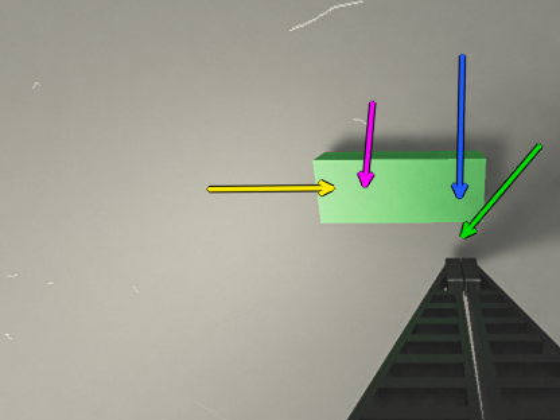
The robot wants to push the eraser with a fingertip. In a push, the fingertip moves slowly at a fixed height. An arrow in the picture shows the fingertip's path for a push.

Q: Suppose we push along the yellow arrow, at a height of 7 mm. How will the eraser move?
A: It slides along with almost no turn.

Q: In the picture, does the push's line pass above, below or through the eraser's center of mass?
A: Through it

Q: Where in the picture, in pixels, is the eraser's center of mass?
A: [402, 186]

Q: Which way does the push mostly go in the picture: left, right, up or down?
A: right

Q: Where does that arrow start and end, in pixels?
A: From [209, 189] to [331, 188]
